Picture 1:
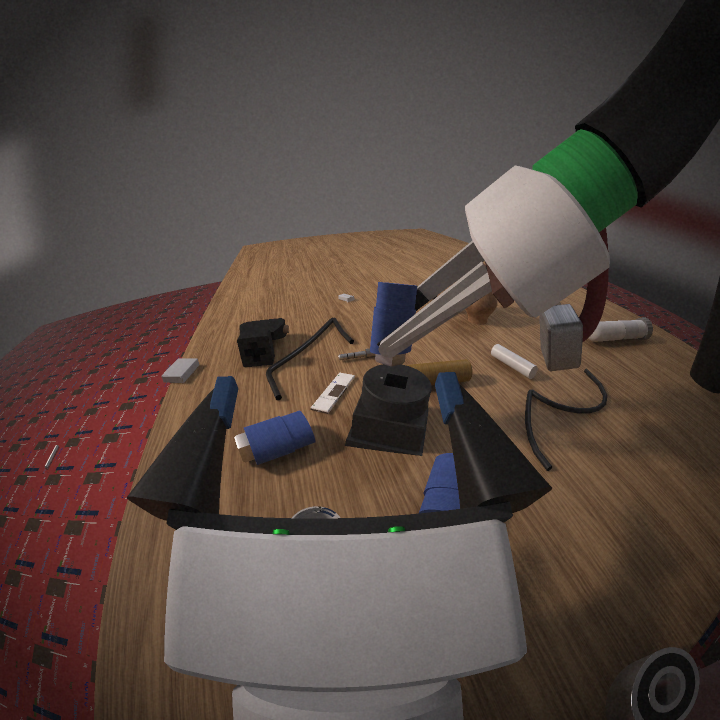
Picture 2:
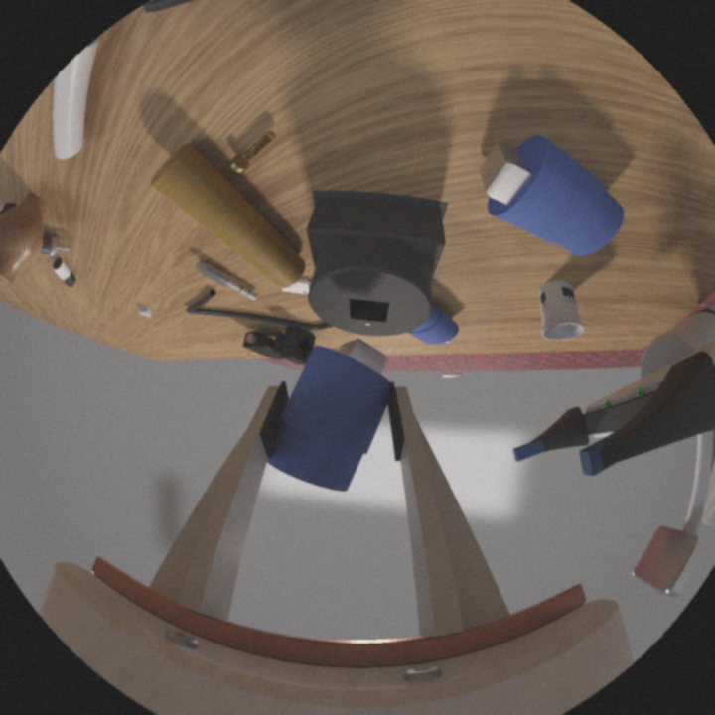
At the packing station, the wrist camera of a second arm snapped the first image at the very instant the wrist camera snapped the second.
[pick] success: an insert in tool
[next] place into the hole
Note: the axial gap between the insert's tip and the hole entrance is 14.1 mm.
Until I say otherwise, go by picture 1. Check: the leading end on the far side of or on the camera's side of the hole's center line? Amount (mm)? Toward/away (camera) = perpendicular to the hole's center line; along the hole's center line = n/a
far side, 0.5 mm
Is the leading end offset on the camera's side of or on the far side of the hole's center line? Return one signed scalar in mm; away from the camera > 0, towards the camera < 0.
0.5
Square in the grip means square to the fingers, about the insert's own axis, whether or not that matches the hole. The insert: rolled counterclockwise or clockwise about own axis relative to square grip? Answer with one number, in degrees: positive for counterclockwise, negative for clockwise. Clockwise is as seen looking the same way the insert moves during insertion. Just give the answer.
-30
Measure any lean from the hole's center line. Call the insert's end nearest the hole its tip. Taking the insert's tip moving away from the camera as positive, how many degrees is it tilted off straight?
-16°
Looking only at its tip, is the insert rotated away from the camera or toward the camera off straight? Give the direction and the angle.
Toward the camera, 16°
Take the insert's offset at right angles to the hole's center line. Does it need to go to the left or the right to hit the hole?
right
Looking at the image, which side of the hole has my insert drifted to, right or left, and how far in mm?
Left, 6.4 mm
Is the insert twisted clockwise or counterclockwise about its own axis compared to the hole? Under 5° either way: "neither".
clockwise
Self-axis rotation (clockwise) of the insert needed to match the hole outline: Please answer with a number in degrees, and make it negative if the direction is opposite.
-31
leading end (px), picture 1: (389, 363)
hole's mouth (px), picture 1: (396, 381)
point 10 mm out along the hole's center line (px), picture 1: (397, 369)
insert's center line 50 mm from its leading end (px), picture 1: (397, 292)
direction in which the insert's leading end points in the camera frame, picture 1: [-0.09, 0.96, 0.25]
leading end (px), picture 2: (364, 348)
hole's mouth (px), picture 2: (368, 311)
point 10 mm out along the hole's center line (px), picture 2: (366, 332)
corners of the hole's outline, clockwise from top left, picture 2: (348, 298), (390, 302), (386, 322), (350, 318)
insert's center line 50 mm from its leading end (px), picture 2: (313, 463)
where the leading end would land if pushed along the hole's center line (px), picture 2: (368, 318)
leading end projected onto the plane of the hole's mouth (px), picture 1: (387, 379)
